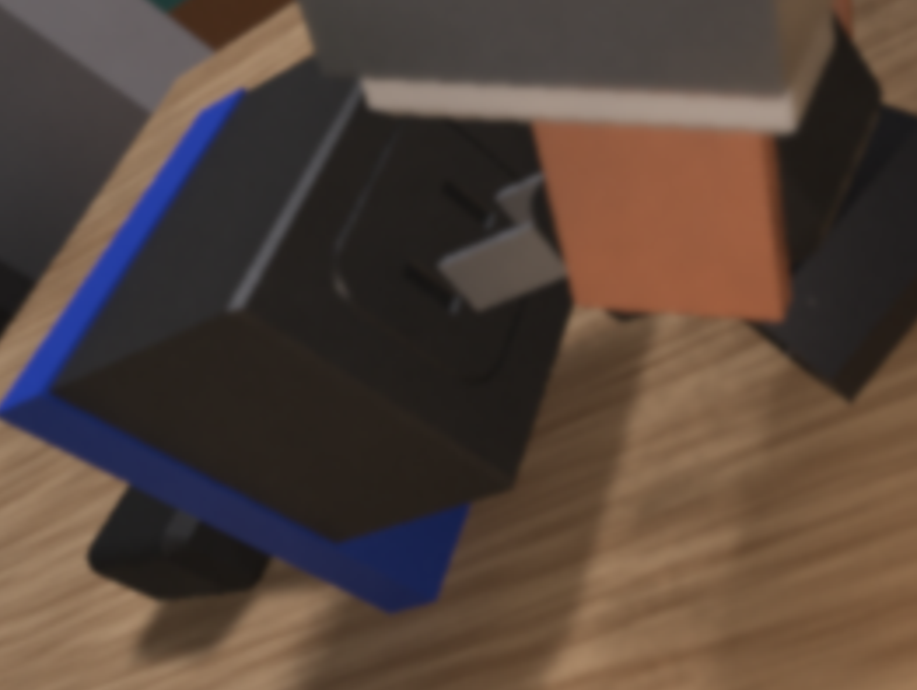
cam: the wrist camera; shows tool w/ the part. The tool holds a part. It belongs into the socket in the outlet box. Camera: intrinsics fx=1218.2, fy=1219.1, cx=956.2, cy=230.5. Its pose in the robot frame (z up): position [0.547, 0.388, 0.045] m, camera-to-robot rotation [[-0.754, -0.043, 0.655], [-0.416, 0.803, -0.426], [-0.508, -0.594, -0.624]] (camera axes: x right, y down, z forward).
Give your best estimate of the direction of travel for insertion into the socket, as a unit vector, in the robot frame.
[0.90, 0.43, 0.00]
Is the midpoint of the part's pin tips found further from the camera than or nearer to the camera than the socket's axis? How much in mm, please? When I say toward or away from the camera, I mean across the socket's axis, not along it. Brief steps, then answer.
Tip at (488, 250), socket at (451, 242)
Gap along the axis ≈ 7.8 mm
Pushed straight in, it lands at (439, 270)
Its miss has a component of 23.2 px nearer to the camera
Scale that way ≈ 6.74 px/mm
Offset = 23.2 / 6.74 = 3.4 mm
So: nearer, 3.4 mm
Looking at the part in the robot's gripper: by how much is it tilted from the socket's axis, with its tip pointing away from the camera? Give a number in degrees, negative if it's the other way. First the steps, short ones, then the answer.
If it were straight, the part would be seen about 46° from end-on
It's seen about 46° from end-on
Its rear end leans 46 - 46 = 0°
So: 0
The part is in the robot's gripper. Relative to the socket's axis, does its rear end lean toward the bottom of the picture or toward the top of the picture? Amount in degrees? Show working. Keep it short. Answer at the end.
Tip at (488, 250)
30 mm back along its center line: (698, 160)
If it were straight, that would be at (698, 160)
The difference has a component of 0.1 px toward the top of the picture
At about 10.08 px/mm, that's 0.1 / 10.08 = 0.0 mm
Its rear end leans asin(0.0 / 30) = 0° that way
So: 0°
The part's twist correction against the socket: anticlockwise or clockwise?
The twist correction is anticlockwise.
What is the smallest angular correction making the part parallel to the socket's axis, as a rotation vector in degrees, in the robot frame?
[0, 0, 0]
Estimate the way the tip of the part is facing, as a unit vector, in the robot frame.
[0.90, 0.43, 0.00]
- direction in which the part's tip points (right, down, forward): [-0.86, 0.31, 0.41]
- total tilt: 0°
